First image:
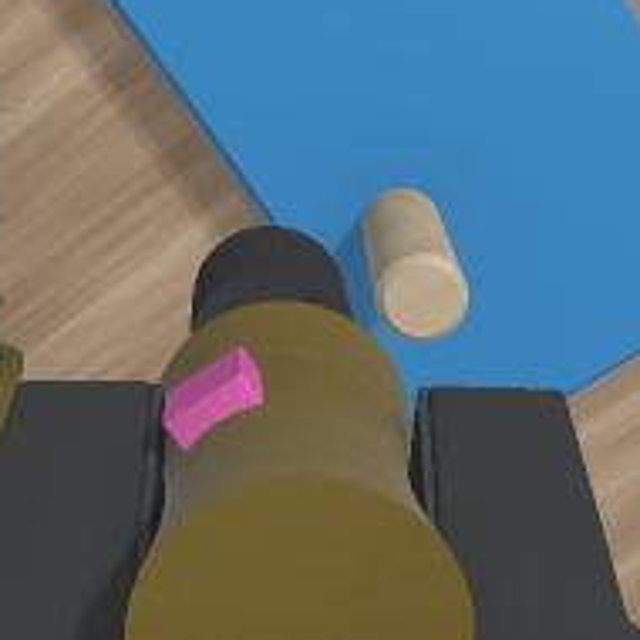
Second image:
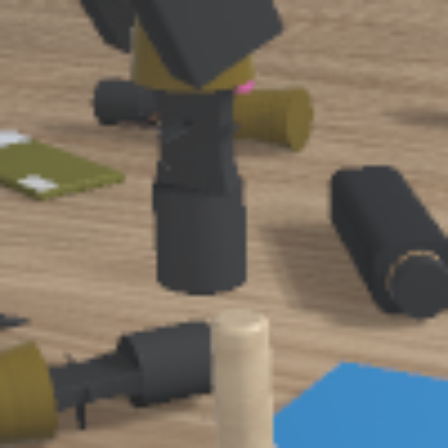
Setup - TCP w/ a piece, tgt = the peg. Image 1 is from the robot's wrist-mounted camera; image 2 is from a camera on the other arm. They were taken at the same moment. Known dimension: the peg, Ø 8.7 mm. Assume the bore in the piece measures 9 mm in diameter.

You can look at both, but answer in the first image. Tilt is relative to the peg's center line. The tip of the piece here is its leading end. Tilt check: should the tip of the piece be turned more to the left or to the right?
right
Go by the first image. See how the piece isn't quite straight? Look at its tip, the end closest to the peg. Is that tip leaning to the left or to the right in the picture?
Left
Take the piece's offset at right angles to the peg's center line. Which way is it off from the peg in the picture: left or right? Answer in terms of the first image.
Left
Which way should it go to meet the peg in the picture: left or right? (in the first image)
Right
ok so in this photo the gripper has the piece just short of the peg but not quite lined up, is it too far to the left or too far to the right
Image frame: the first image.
too far to the left
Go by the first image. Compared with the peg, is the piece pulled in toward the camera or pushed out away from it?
Pulled in
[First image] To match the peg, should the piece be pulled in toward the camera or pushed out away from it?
Pushed out
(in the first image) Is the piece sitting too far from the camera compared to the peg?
No
